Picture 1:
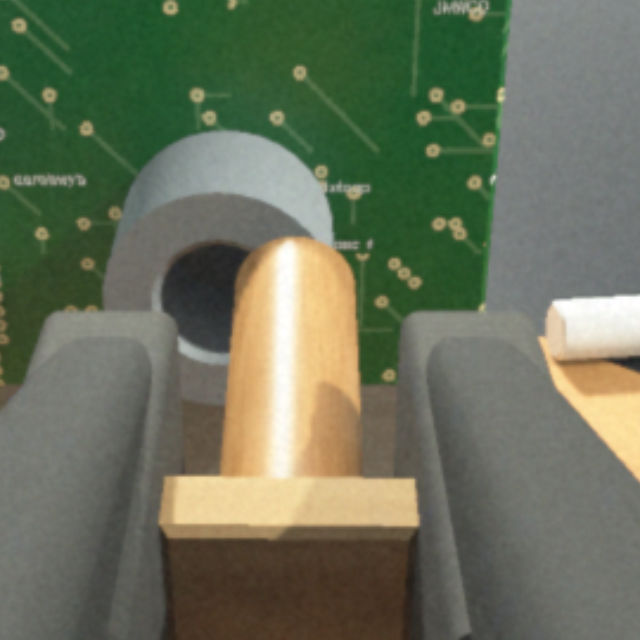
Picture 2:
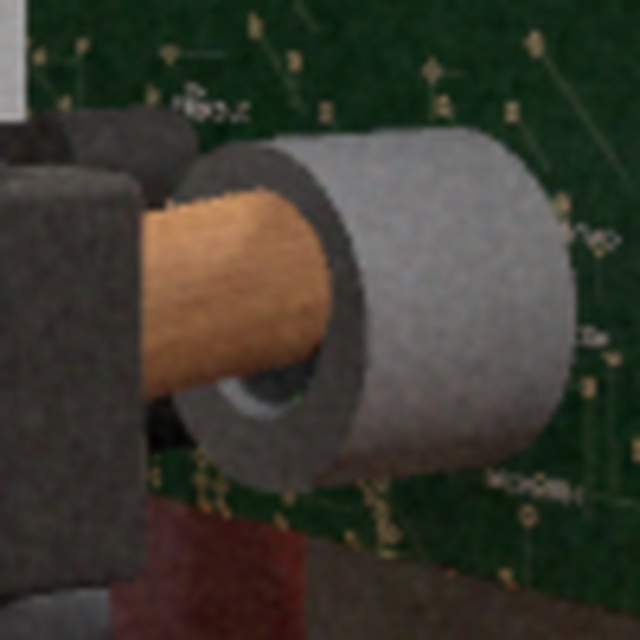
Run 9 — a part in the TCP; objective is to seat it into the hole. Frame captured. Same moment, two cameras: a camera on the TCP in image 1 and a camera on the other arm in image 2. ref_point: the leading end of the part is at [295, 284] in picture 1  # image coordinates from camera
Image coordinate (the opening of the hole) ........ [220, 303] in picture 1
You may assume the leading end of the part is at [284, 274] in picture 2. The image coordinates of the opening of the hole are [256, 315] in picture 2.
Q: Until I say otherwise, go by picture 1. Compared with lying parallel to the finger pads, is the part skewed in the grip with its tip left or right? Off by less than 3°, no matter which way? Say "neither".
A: neither

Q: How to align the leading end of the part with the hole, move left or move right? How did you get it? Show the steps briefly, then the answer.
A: Tip at [295, 284], hole at [220, 303]
Gap along the axis ≈ 2.6 mm
Pushed straight in, it lands at [295, 269]
Its miss has a component of 73.2 px right
Scale that way ≈ 13.27 px/mm
Offset = 73.2 / 13.27 = 5.5 mm
Answer: left

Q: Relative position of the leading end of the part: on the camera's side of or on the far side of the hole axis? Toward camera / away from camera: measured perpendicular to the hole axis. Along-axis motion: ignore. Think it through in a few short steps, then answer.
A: Picture 1: tip at [295, 284], hole at [220, 303]
Picture 2: tip at [284, 274], hole at [256, 315]
Let g be the gap along the axis, d the offset away from picture 1's camera, and s the offset to the right in picture 1
s ≈ 5.5 mm
In picture 1 it looks -2.0 mm out along the axis: 0.44 g + 0.9 d - 0.06 s = -2.0
In picture 2 it looks -1.6 mm out along the axis: 0.8 g + 0.13 d - 0.59 s = -1.6
Solving: g = 2.6 mm, d = -3.1 mm
Answer: camera's side

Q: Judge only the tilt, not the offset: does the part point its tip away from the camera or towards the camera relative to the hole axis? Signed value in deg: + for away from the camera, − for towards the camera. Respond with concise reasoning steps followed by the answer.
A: If it were straight, the part would be seen about 25° from end-on
It's seen about 31° from end-on
Its back end leans 31 - 25 = 6° away from the camera, so its tip points towards the camera
Answer: -6
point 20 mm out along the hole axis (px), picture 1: [206, 442]
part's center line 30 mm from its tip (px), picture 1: [289, 568]
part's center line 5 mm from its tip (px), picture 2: [202, 293]
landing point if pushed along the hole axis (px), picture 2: [326, 270]

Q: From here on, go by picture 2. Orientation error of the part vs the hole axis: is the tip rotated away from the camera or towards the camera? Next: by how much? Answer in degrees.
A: towards, 2°
